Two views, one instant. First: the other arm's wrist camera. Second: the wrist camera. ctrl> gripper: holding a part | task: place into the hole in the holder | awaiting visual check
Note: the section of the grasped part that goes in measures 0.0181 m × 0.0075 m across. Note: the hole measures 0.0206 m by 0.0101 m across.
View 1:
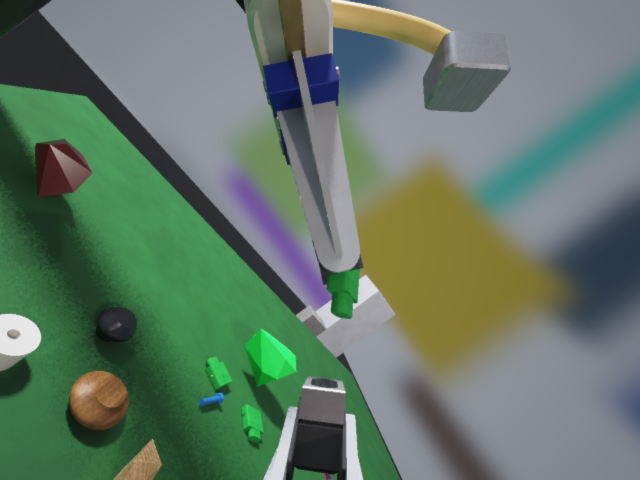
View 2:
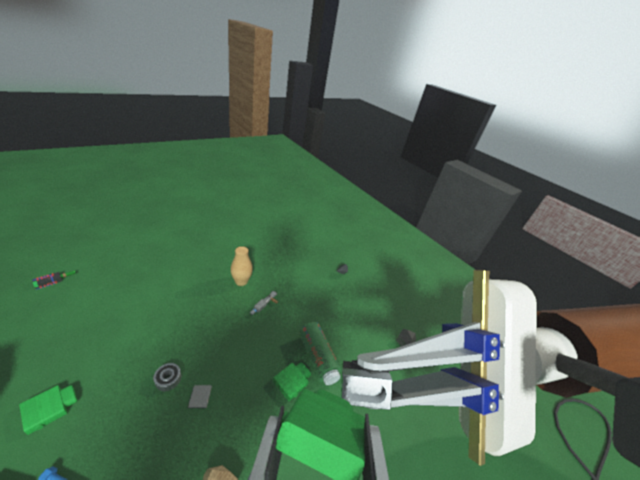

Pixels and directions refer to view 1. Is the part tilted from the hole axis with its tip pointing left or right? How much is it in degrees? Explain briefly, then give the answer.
Tip at [341, 315]
20 mm back along its center line: [345, 273]
If it were straight, that would be at [345, 272]
The difference has a component of 0.0 px left
At about 2.09 px/mm, that's 0.0 / 2.09 = 0.0 mm
Its back end leans asin(0.0 / 20) = 0° that way
=> 0°
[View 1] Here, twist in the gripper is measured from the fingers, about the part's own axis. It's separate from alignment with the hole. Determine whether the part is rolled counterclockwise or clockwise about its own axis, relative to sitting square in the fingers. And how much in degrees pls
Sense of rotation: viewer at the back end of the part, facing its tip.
clockwise, 16°
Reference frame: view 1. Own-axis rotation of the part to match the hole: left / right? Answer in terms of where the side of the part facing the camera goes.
right
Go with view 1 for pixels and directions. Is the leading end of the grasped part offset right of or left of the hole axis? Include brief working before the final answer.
Tip at [341, 315], hole at [324, 382]
Gap along the axis ≈ 26.2 mm
Pushed straight in, it lands at [336, 378]
Its miss has a component of 11.1 px right
Scale that way ≈ 2.49 px/mm
Offset = 11.1 / 2.49 = 4.5 mm
=> right
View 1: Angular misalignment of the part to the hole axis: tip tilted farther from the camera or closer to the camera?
closer
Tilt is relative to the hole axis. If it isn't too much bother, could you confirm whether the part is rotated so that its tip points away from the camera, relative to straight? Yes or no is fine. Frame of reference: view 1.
No
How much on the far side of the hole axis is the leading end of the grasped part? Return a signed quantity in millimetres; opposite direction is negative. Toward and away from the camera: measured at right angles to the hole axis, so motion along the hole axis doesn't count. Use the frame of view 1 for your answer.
16.4
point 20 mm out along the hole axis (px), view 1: [329, 327]
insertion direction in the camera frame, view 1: [-0.11, 0.94, -0.31]
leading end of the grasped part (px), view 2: [332, 403]
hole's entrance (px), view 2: [366, 392]
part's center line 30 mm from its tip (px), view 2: [320, 445]
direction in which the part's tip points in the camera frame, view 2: [0.17, 0.09, 0.98]
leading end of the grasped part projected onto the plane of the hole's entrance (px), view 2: [335, 379]
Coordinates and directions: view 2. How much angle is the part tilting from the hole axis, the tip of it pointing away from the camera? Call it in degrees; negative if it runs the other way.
1
